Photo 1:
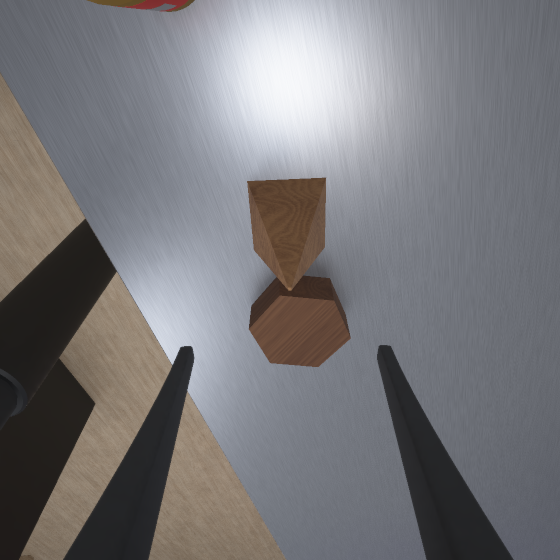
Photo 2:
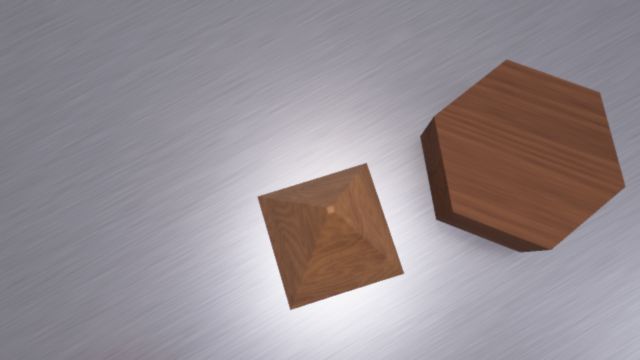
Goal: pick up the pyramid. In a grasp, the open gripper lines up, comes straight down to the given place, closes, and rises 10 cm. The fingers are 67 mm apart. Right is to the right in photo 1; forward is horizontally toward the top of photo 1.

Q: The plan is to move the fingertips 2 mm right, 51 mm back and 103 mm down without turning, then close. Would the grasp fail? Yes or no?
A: Yes

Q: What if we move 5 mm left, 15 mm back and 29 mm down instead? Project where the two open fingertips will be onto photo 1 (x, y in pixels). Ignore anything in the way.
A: (199, 331) and (348, 330)

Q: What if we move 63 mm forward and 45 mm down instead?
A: (195, 142) and (376, 140)

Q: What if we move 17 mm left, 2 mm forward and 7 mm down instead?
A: (150, 336) and (328, 335)

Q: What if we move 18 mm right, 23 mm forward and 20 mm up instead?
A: (232, 344) and (466, 343)
